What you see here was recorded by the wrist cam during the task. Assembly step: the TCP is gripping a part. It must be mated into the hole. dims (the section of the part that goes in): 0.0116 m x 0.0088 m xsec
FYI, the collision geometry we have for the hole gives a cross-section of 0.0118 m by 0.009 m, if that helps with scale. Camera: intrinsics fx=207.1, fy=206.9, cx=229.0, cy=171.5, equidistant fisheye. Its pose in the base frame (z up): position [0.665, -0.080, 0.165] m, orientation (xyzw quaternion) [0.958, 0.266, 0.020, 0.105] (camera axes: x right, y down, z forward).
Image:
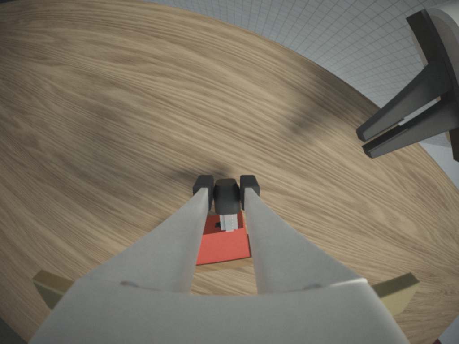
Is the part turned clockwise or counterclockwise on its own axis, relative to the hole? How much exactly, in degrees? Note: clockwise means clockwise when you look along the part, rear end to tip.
Unclear from this view: probably between 16.0 degrees clockwise and 14.0 degrees counterclockwise. A closer look or another angle would help.
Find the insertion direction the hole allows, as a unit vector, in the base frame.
[0.68, -0.73, 0.00]
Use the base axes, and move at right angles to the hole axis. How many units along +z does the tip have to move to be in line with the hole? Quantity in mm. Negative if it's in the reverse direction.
-10.5
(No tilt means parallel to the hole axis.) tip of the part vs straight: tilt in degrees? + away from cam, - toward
+9.9°
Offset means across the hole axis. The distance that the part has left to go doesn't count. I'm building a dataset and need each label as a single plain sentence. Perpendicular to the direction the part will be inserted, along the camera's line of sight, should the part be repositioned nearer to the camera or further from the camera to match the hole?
It should be repositioned further from the camera.
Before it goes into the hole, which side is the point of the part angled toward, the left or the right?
It's angled toward the left.
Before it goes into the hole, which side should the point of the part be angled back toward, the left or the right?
It should be angled back toward the right.
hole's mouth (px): (223, 223)
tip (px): (229, 227)
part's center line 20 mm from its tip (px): (227, 203)
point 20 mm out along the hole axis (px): (217, 199)
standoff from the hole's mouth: 1.4 mm
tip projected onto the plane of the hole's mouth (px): (230, 228)
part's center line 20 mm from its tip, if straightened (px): (223, 201)
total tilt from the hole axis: 12.0 degrees
